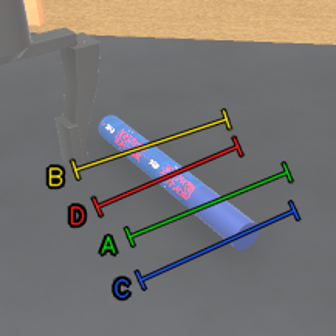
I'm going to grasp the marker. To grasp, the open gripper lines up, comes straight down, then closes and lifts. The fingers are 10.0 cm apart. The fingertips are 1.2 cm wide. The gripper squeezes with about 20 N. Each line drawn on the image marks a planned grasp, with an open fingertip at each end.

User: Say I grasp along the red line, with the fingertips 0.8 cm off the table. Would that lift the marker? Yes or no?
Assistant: Yes
